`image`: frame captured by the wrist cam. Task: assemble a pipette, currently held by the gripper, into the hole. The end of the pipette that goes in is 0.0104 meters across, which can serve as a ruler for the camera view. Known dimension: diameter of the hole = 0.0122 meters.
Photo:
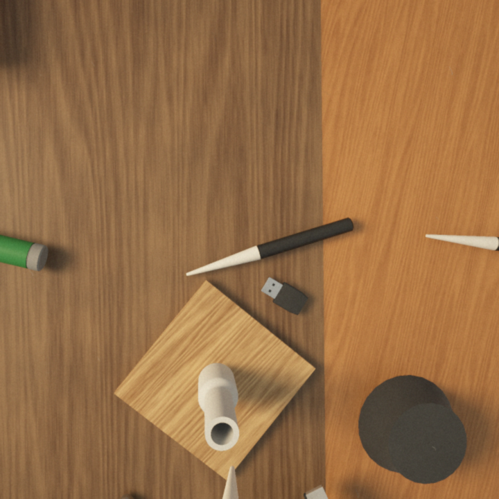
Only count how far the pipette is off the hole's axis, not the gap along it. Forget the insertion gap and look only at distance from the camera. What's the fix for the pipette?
Move it toward the camera.
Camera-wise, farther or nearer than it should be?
Farther
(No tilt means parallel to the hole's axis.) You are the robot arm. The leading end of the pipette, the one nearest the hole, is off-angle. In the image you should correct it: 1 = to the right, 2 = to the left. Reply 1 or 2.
2
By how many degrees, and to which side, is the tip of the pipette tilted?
4.8° to the right
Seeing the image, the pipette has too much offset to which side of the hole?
The right
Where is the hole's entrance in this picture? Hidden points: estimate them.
(222, 433)
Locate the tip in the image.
(232, 468)
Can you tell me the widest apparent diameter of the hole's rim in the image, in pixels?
23
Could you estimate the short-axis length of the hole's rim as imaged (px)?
22
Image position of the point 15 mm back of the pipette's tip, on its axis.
(231, 484)
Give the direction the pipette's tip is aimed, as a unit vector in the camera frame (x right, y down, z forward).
[-0.01, -0.02, 1.00]
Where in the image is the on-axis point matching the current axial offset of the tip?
(225, 466)
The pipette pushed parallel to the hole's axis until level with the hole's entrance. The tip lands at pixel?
(227, 435)
